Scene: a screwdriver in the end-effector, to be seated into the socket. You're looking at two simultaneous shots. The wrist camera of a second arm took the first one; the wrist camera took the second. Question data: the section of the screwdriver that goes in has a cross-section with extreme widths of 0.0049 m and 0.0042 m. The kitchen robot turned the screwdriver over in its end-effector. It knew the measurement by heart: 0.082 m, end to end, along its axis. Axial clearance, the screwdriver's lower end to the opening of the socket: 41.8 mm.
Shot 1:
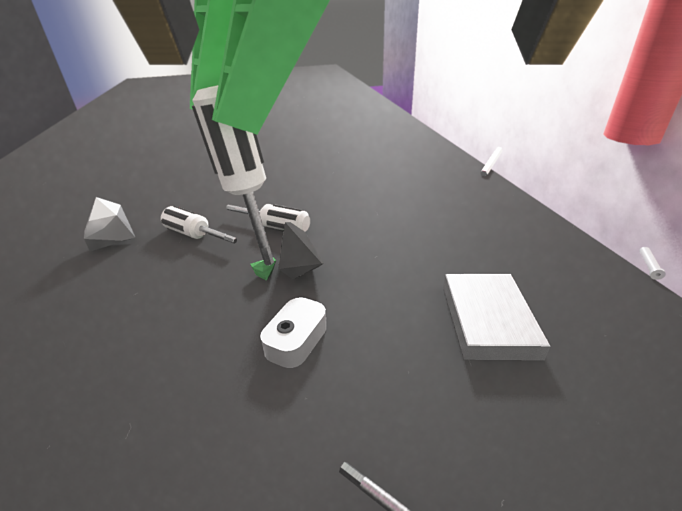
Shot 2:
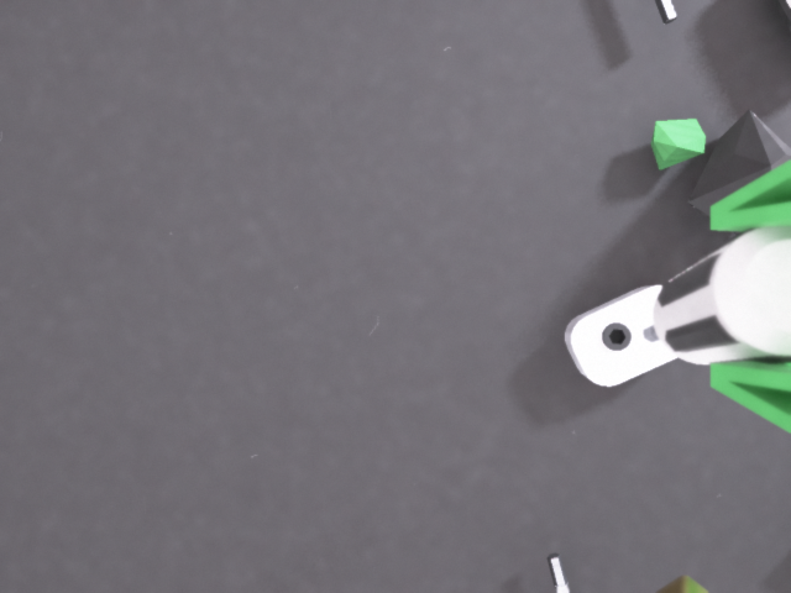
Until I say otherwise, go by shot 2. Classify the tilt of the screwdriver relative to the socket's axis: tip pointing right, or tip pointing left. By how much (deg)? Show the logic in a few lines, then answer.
Tip at (650, 334)
50 mm back along its center line: (715, 312)
If it were straight, that would be at (731, 350)
The difference has a component of 15.2 px left
At about 5.48 px/mm, that's 15.2 / 5.48 = 2.8 mm
Its rear end leans asin(2.8 / 50) = 3° that way, so its tip points right
Answer: 3° right
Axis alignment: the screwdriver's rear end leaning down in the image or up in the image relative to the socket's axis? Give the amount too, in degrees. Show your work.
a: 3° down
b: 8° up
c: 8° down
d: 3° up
Tip at (650, 334)
50 mm back along its center line: (715, 312)
If it were straight, that would be at (731, 350)
The difference has a component of 37.5 px up in the image
At about 5.2 px/mm, that's 37.5 / 5.2 = 7.2 mm
Its rear end leans asin(7.2 / 50) = 8° that way, so its tip points down in the image
Answer: b
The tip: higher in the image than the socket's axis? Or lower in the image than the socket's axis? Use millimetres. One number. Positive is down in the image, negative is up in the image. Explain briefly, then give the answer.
Tip at (650, 334), socket at (617, 336)
Gap along the axis ≈ 41.8 mm
Pushed straight in, it lands at (613, 326)
Its miss has a component of 10.2 px up in the image
Scale that way ≈ 2.92 px/mm
Offset = 10.2 / 2.92 = 3.5 mm
Answer: -3.5
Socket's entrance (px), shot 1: (285, 325)
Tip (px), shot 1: (269, 263)
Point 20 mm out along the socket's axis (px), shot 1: (280, 298)
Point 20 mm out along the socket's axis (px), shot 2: (633, 341)
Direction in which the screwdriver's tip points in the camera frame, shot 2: [0.16, 0.14, 0.98]
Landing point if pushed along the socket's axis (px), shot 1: (280, 323)
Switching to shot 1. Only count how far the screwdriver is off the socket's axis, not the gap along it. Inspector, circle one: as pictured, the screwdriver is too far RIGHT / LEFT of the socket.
Left
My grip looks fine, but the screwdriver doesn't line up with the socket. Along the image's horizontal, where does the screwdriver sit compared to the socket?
To the left of it.
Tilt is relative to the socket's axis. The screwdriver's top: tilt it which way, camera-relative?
Toward the camera.
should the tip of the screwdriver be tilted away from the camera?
yes
